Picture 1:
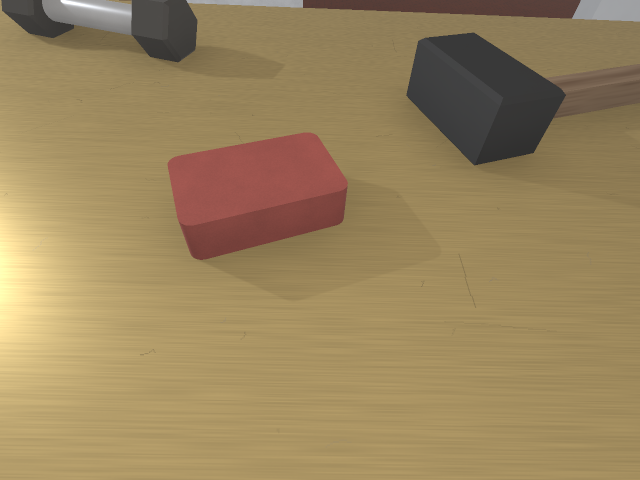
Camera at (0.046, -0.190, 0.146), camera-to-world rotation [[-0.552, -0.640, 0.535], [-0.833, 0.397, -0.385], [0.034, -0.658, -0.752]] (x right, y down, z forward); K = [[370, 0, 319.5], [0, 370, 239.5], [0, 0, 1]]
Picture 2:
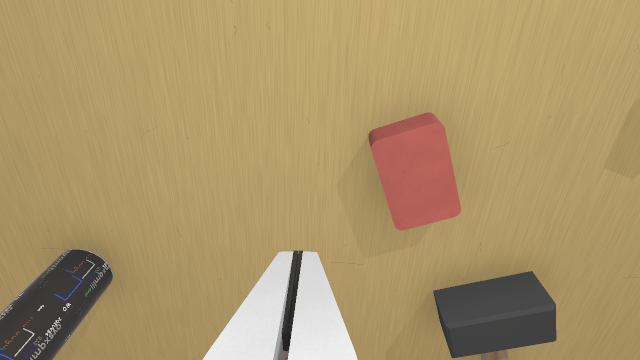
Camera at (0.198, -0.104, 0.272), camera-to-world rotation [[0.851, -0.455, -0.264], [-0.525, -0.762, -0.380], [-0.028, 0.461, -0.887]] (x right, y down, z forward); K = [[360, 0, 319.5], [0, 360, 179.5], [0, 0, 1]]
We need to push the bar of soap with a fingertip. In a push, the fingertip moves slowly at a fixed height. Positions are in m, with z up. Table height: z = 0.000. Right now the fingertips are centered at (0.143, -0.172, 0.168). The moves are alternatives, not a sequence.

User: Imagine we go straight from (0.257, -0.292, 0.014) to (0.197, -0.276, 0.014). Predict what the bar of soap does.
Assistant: It slides, and turns clockwise by about 20° (seen from above).

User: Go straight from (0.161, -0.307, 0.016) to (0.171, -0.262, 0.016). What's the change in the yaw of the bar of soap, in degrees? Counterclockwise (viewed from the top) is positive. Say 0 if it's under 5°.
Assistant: -19

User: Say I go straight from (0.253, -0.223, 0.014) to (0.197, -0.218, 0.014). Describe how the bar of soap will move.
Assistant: It slides, and turns counterclockwise by about 30° (seen from above).

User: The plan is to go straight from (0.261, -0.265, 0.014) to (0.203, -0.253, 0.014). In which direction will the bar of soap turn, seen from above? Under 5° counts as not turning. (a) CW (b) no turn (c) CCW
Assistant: b

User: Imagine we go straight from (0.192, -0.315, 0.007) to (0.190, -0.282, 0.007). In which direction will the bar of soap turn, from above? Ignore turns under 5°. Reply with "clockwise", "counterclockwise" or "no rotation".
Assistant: no rotation

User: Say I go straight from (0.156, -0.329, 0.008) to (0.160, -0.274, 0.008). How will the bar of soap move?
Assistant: It slides, and turns clockwise by about 15° (seen from above).

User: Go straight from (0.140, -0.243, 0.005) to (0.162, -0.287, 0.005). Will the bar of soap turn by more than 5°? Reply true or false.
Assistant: true

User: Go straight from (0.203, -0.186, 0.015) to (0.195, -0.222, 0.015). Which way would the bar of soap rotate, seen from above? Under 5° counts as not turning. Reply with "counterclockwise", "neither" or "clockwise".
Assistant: neither
